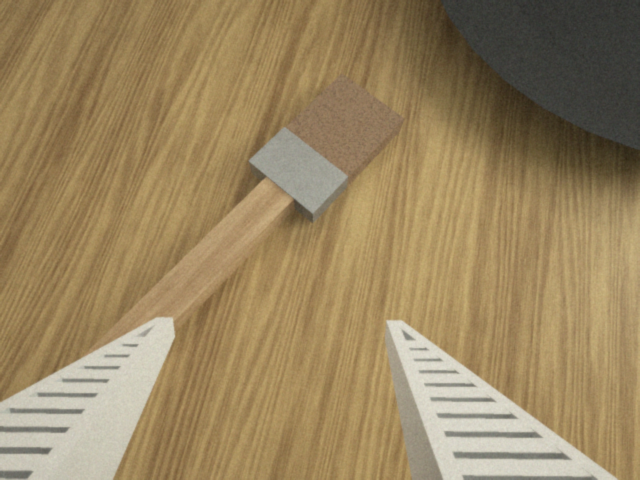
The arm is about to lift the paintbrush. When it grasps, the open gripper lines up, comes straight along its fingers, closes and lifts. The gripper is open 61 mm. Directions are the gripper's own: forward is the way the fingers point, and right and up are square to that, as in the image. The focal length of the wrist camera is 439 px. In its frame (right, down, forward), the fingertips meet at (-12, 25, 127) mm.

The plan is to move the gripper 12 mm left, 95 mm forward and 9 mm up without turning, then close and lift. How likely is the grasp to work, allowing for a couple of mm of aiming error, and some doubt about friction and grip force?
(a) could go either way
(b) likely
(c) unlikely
c

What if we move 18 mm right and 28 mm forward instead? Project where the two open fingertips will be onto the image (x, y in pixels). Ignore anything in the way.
(249, 283) and (424, 286)

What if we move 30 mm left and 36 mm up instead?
(42, 205) and (279, 209)

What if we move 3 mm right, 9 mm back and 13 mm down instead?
(178, 383) and (396, 385)

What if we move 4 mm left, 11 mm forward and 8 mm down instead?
(172, 330) and (364, 333)
